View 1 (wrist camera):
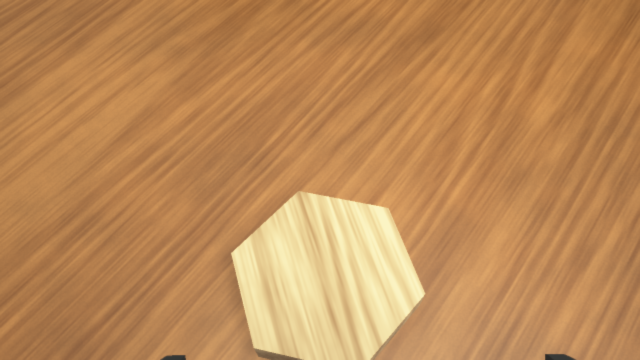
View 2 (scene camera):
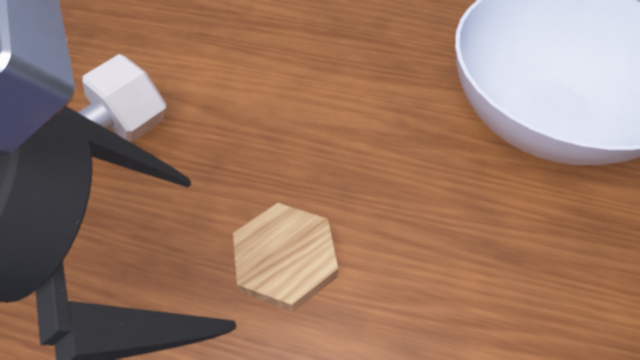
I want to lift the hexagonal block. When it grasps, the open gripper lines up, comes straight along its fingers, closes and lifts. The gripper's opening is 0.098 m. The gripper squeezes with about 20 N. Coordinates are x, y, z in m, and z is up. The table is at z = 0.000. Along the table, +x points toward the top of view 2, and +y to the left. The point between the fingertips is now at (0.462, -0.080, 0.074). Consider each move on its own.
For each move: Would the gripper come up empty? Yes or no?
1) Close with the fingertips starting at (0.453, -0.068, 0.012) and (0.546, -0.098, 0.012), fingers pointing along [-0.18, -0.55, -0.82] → Yes
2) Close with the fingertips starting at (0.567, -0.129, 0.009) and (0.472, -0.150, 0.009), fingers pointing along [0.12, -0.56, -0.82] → Yes
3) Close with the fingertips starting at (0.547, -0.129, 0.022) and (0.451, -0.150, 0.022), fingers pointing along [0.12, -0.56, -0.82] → Yes
